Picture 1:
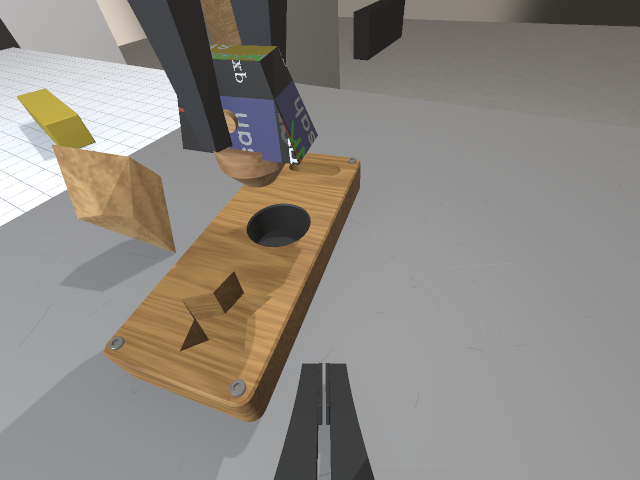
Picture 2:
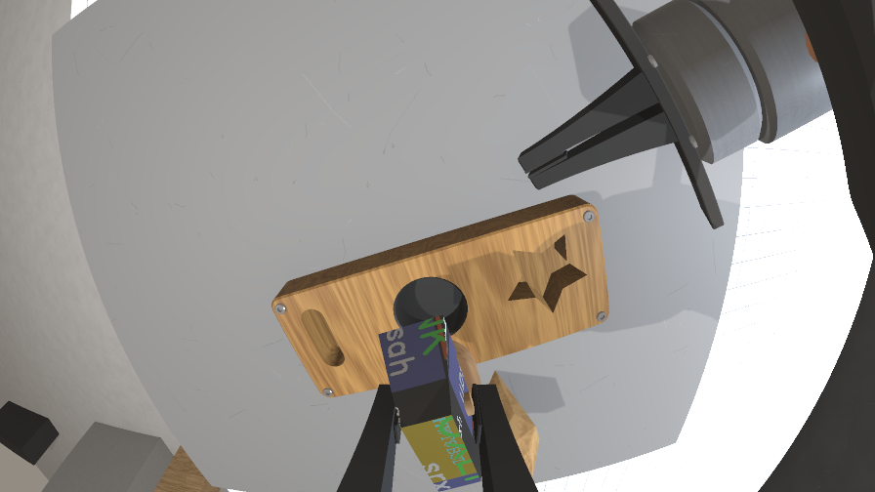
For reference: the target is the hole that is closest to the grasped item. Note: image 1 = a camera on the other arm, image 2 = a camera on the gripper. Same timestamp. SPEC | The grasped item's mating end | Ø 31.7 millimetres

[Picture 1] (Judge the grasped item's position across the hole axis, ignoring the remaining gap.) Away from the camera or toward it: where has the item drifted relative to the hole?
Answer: Away from it

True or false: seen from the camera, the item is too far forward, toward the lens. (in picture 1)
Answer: False

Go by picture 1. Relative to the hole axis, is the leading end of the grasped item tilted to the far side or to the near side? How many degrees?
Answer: 3° to the far side

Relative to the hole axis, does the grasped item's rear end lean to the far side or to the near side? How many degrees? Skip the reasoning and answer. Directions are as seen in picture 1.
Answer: 3° to the near side

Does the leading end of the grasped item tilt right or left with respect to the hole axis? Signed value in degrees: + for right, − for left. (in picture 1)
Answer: 1

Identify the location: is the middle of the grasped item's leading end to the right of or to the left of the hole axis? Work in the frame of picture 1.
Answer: left

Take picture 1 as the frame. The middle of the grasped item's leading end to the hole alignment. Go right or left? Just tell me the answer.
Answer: right

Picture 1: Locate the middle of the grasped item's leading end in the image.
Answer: [260, 176]

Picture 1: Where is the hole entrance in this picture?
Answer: [278, 223]

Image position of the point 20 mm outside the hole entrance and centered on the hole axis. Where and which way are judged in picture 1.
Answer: [271, 192]

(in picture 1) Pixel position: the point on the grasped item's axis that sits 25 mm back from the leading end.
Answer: [245, 125]

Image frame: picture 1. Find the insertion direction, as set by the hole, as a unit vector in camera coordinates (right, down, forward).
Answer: [0.07, 0.69, 0.72]

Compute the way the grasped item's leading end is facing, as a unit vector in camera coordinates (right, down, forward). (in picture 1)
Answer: [0.07, 0.65, 0.75]

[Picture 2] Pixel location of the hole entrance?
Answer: [430, 310]

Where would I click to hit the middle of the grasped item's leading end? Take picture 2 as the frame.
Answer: [432, 356]

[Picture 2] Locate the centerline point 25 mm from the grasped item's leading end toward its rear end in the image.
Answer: [437, 398]

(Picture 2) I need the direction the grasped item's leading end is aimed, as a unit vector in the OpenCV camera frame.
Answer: [-0.08, -0.31, 0.95]

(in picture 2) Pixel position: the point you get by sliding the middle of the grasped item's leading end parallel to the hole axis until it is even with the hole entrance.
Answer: [430, 320]

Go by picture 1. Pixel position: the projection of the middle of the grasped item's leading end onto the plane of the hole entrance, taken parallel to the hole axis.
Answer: [271, 220]
